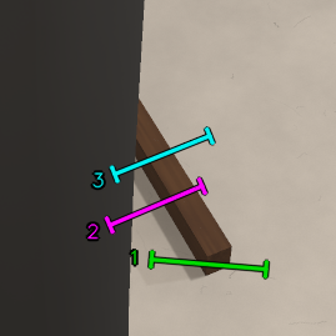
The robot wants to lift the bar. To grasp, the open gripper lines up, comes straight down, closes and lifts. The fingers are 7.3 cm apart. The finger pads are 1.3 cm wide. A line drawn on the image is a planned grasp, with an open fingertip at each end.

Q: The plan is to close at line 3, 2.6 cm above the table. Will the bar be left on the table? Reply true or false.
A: true
